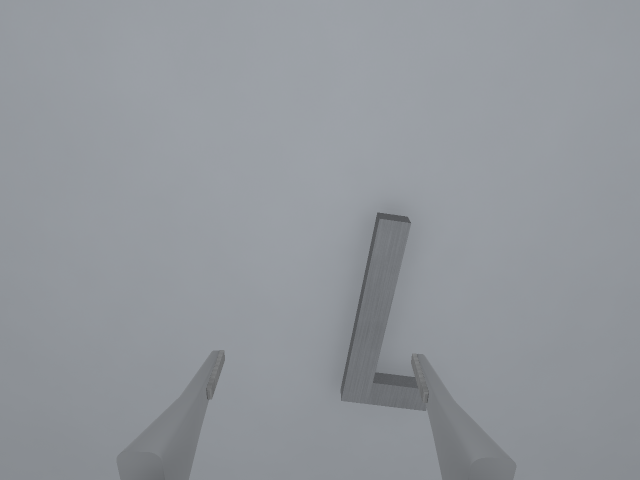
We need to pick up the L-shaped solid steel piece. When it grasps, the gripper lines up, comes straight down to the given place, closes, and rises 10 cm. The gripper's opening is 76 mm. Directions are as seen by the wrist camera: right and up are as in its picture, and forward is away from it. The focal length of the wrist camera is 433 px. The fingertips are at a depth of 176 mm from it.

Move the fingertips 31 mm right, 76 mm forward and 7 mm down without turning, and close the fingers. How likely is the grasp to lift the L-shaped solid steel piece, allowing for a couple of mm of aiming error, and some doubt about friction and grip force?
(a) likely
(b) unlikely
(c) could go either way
a

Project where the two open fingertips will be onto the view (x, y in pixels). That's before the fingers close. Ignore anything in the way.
(306, 332) and (436, 334)
